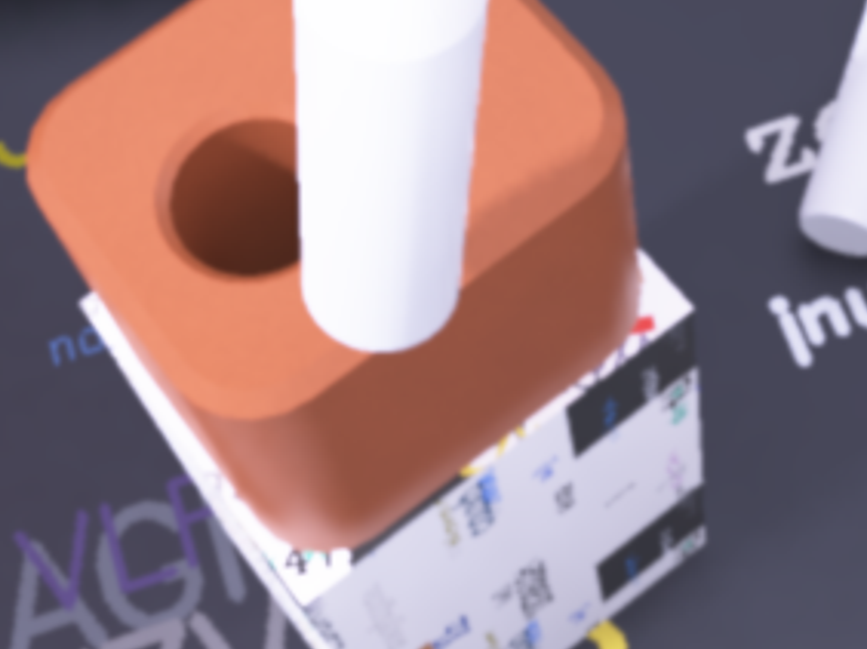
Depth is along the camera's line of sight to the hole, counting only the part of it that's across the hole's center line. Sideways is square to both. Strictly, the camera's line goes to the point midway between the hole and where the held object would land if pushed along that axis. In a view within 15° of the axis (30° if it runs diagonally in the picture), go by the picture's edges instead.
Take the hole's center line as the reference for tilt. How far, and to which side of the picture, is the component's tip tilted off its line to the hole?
10° to the left
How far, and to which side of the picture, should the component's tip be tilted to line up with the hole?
10° to the right
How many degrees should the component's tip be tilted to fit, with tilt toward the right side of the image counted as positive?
10°
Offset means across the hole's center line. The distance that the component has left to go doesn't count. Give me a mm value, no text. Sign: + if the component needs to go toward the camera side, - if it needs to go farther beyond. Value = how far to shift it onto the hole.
-17
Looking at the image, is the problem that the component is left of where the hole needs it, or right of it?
It's right of it.
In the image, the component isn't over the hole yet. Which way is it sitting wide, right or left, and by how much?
Right, 7 mm
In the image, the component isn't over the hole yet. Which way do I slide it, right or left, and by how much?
Left, 7 mm
